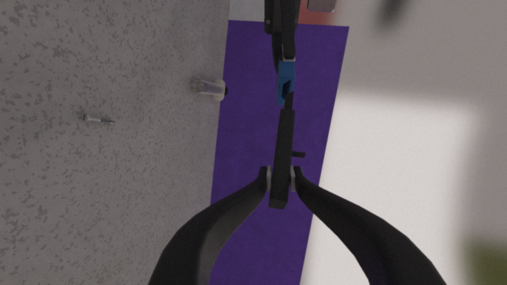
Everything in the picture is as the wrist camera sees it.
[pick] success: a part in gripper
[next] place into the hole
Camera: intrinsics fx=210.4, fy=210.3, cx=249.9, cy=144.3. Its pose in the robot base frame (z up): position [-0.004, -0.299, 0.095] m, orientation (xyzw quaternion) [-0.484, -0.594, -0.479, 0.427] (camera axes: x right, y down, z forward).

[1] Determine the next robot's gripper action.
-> Tilt the part's tail end 7 deg right, pivoting on its tip. Shift the part 1.6 mm left and 6.2 mm away from the camera. Then push it straight in.
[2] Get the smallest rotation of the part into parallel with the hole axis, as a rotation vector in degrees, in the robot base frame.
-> [-3, -6, 0]
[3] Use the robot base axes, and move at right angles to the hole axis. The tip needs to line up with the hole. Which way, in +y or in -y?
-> +y
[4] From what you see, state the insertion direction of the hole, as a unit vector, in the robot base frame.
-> [-0.89, 0.41, -0.18]
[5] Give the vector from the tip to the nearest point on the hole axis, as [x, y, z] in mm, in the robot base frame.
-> [2.8, 5.7, -0.9]
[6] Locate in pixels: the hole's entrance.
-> (285, 92)
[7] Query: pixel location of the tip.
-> (287, 101)
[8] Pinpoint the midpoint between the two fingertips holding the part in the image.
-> (280, 172)
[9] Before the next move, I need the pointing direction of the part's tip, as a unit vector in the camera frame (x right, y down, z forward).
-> [0.16, -0.88, 0.46]
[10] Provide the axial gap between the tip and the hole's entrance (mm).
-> 15.2 mm
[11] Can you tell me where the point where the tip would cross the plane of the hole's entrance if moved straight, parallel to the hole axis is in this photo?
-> (287, 86)
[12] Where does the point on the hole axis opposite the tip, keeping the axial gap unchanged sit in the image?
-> (286, 106)
